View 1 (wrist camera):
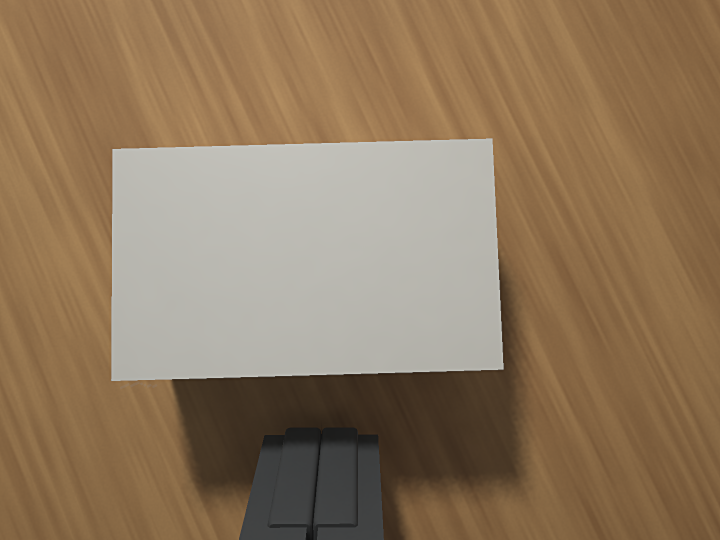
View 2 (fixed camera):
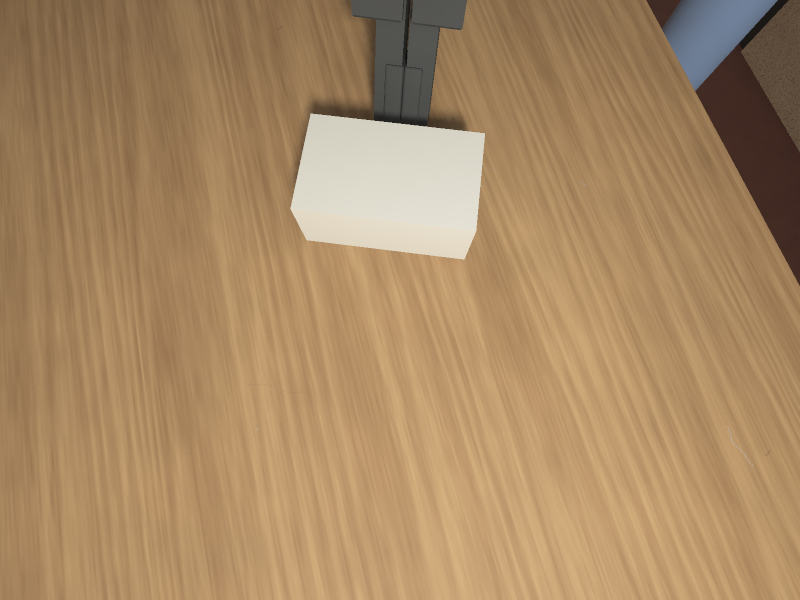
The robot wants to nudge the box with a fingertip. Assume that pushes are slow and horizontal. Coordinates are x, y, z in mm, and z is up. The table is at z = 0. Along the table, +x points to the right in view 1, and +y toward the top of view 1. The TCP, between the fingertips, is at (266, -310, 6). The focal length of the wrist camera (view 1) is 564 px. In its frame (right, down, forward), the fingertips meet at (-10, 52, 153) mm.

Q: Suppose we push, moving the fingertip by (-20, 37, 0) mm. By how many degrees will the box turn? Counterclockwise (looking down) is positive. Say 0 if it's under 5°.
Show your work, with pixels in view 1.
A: The push goes from (322, 461) to (252, 324).
In view 1, it goes mostly up.
The center of mass is at (312, 264). Projected to the push's height, it's at (315, 268).
The push's line passes left of the center of mass.
Pushing up, left of the center of mass, turns it clockwise.
Answer: -19
